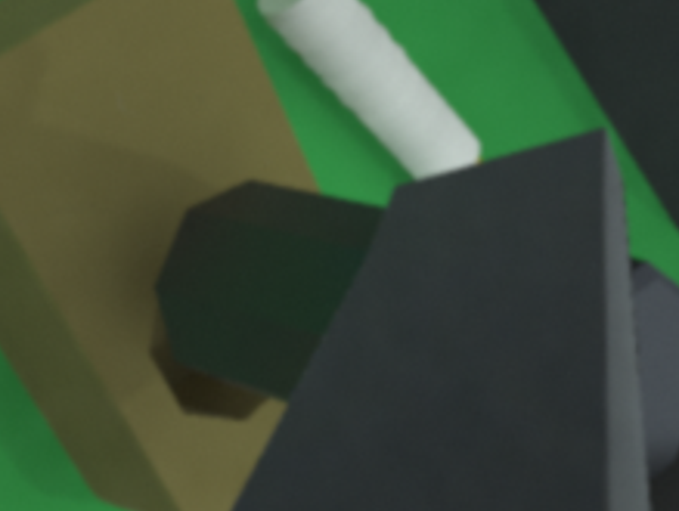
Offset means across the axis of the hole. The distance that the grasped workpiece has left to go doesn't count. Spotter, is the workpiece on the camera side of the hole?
Yes
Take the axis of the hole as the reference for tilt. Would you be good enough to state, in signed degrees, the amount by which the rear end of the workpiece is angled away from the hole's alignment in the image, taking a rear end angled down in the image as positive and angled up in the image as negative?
+4.0°
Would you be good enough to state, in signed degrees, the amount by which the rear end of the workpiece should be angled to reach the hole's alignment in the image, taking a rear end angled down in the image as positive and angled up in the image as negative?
-4.0°
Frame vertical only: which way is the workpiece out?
Toward the top
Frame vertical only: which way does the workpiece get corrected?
Toward the bottom
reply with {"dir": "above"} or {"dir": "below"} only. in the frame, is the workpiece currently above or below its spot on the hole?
{"dir": "above"}
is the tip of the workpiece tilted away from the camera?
no
